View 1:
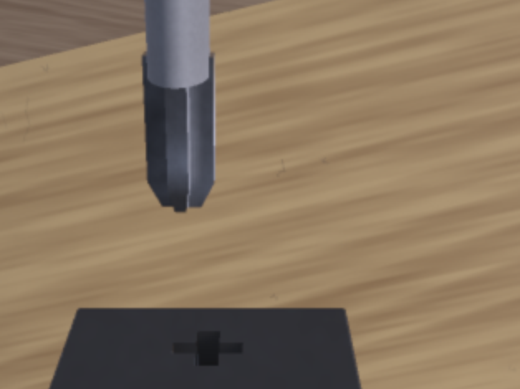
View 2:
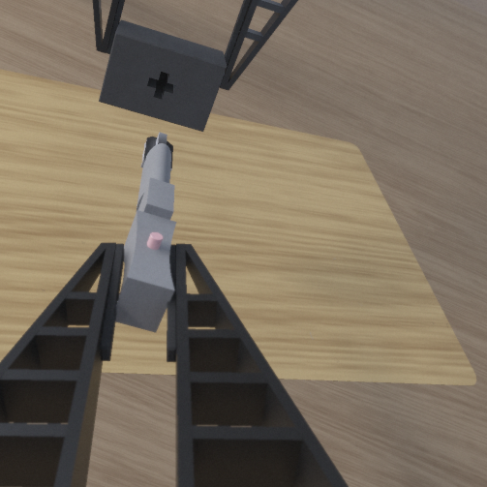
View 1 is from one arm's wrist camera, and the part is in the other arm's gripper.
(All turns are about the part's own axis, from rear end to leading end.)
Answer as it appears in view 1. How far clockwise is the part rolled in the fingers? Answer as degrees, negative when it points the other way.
18
